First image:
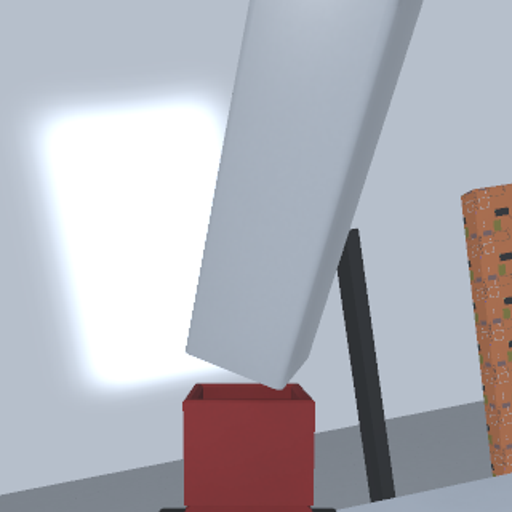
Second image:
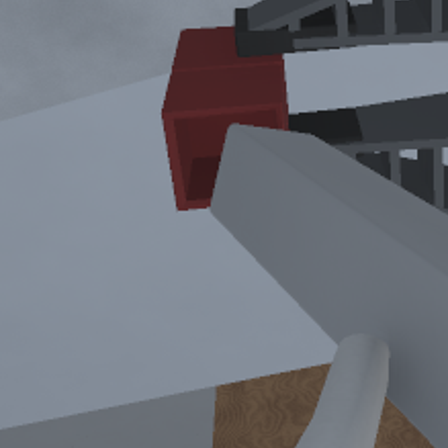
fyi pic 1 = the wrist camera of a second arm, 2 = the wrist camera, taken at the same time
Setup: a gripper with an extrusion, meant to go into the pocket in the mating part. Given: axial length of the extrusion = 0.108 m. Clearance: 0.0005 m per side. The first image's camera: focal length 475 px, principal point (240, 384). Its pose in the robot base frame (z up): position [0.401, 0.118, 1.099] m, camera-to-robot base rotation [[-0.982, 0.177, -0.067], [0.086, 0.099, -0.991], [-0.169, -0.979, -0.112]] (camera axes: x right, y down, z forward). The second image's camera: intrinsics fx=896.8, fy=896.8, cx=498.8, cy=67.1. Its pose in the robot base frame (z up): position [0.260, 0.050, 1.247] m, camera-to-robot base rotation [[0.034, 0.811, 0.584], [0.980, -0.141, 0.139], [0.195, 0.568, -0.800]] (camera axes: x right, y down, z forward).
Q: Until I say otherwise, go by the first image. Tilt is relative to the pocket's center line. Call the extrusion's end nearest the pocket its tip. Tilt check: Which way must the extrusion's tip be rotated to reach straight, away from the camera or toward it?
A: The tip must be rotated 20.6° toward the camera.
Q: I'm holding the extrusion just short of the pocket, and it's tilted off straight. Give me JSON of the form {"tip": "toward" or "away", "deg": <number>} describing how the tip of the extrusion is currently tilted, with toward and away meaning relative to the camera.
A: {"tip": "away", "deg": 20.6}
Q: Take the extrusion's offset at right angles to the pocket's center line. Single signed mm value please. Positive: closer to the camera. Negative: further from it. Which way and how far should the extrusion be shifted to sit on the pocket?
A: -7.8
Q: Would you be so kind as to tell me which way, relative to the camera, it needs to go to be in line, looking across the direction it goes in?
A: Away from the camera
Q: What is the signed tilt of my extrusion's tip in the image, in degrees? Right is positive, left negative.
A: -13.0°
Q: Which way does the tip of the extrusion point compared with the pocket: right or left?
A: Left
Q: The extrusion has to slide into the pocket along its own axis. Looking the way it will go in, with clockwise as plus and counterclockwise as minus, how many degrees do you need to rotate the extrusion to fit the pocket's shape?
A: -20.7°
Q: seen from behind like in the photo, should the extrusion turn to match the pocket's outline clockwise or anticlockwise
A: anticlockwise
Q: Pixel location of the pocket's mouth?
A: (247, 390)
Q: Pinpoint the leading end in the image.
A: (250, 353)
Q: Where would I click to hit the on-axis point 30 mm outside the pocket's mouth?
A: (248, 248)
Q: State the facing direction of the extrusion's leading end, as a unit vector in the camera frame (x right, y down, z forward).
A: [-0.22, 0.86, 0.47]
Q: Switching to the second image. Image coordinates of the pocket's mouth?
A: (228, 158)
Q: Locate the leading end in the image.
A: (263, 173)
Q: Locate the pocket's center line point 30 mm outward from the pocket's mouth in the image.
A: (221, 237)
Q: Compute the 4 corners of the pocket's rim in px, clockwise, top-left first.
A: (172, 121), (272, 113), (280, 193), (185, 203)
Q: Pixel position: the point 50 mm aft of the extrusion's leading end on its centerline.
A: (359, 248)
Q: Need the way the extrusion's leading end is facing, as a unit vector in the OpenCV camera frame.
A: [-0.54, -0.16, 0.82]
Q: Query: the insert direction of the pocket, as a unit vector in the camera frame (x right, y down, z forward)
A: [-0.22, -0.42, 0.88]
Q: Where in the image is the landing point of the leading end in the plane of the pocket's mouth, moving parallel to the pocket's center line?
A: (264, 154)
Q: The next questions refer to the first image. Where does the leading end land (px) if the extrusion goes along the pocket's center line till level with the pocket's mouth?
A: (250, 396)
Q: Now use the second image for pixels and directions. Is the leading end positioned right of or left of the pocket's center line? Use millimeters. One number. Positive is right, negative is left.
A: 7.7
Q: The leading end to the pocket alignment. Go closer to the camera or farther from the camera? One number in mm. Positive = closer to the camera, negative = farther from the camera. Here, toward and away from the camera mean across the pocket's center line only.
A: -1.4
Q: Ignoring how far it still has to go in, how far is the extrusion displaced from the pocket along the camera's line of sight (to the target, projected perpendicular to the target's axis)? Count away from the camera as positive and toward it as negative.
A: -1.4 mm
